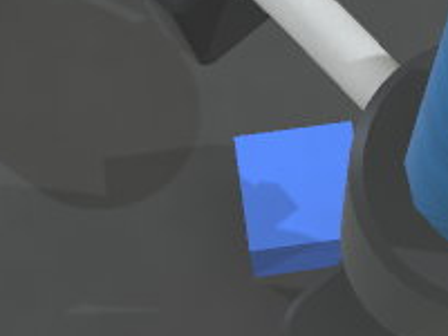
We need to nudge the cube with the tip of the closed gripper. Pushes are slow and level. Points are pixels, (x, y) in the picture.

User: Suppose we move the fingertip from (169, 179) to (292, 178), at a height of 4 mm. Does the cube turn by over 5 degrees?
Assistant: Yes.
